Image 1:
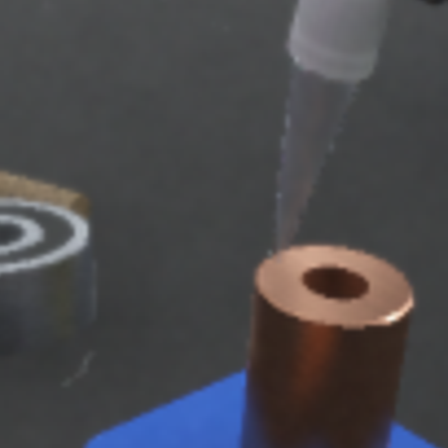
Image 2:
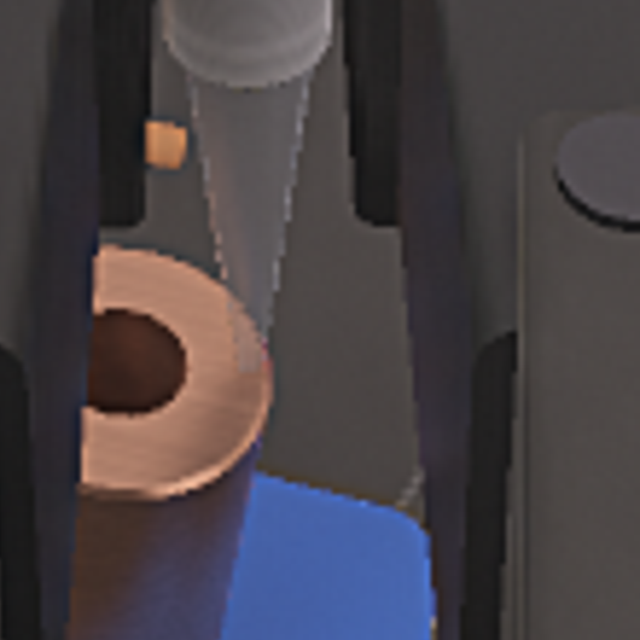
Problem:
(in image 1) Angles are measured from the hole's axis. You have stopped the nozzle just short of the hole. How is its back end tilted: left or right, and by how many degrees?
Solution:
Right, 8°
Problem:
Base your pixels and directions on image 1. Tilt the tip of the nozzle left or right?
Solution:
Right
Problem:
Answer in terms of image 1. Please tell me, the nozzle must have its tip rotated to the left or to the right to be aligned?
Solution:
To the right.
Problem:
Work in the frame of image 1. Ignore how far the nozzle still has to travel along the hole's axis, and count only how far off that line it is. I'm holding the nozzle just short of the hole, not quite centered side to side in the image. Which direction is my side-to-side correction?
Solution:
Rightward.
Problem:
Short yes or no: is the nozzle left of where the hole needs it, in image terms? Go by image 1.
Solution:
Yes
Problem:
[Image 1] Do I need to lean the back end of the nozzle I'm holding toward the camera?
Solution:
No.
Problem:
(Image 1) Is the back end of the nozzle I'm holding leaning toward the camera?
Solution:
Yes.
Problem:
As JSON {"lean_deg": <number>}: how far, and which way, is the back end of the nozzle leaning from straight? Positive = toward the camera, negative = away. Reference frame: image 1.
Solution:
{"lean_deg": 4}
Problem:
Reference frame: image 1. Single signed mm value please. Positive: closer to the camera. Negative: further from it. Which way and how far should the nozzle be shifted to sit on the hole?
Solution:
4
